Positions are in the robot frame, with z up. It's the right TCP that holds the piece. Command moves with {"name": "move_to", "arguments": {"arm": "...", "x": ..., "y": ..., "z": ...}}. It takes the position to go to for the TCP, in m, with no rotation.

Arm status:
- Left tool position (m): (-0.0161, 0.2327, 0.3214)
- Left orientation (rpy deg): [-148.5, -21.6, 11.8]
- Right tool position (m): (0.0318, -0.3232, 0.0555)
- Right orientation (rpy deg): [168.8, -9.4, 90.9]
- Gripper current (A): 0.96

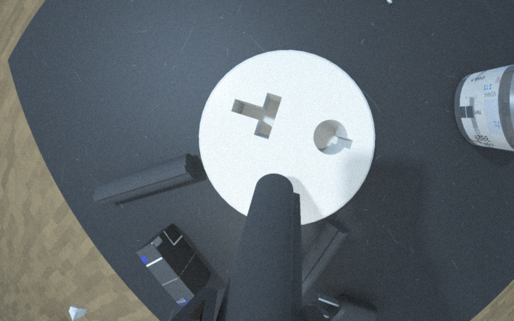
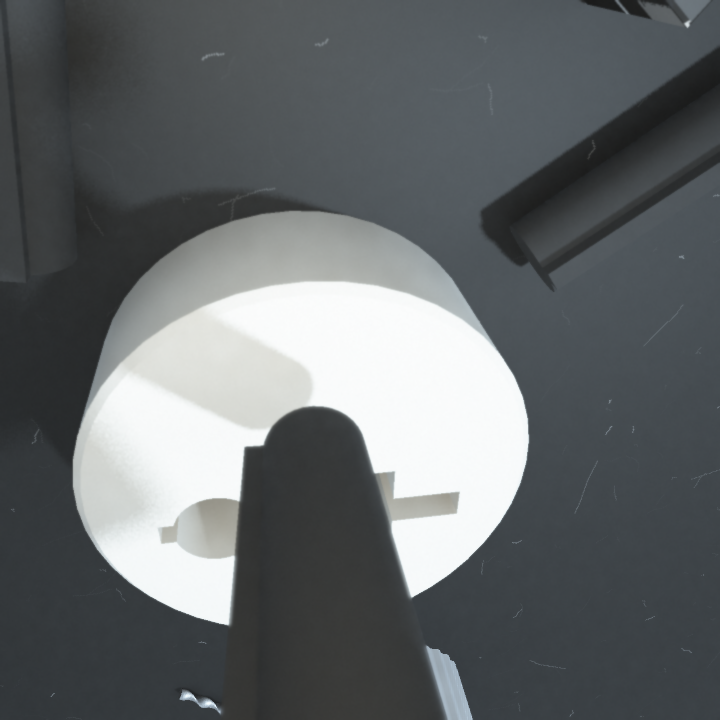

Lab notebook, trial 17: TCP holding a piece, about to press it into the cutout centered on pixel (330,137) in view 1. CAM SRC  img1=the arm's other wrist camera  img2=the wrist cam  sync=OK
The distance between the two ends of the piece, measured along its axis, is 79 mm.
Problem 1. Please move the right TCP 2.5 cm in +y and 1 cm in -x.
{"name": "move_to", "arguments": {"arm": "right", "x": 0.0218, "y": -0.2982, "z": 0.0555}}
